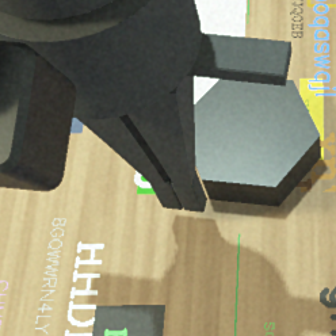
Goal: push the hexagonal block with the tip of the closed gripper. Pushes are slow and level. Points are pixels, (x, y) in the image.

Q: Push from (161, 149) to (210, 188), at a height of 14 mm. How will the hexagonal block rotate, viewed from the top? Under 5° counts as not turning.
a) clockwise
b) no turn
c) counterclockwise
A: c
